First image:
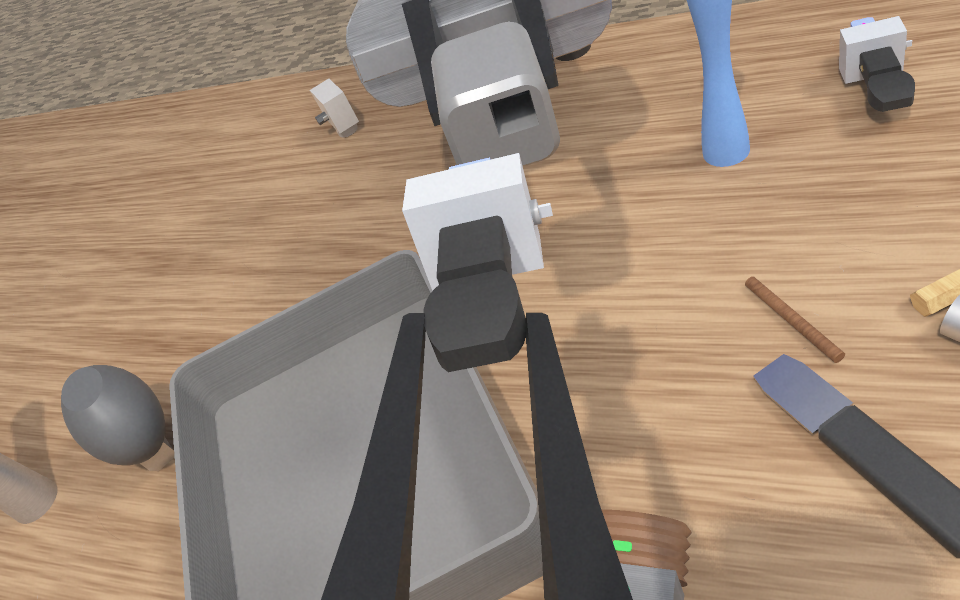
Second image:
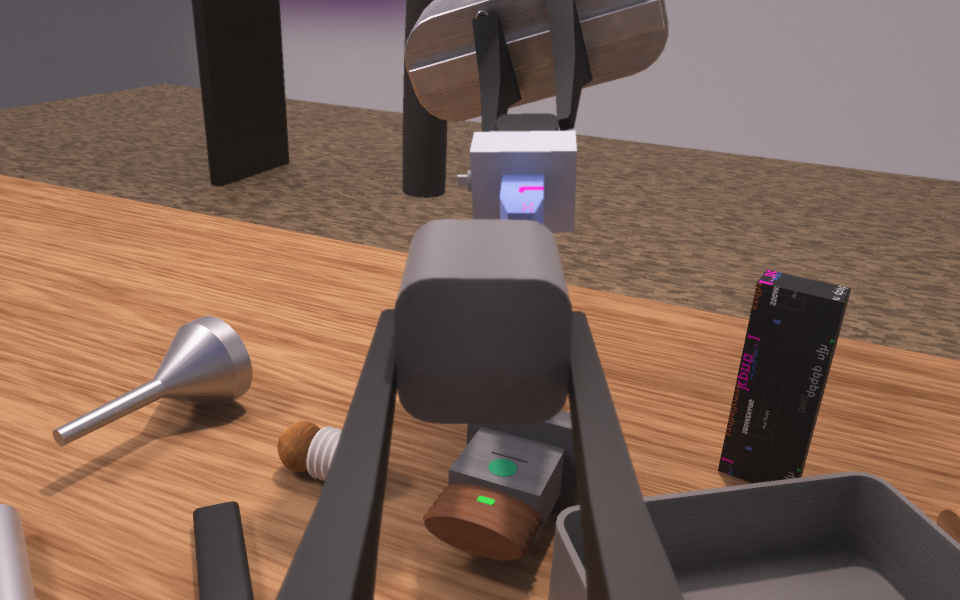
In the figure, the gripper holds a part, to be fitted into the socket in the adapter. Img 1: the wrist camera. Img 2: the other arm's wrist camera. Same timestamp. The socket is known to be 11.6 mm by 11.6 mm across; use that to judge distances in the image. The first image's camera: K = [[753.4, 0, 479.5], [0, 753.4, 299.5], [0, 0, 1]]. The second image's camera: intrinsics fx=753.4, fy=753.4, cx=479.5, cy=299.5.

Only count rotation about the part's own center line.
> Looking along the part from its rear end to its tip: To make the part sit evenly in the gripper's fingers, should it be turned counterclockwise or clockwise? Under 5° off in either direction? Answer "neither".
Clockwise
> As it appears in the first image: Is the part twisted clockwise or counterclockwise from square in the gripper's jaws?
Counterclockwise
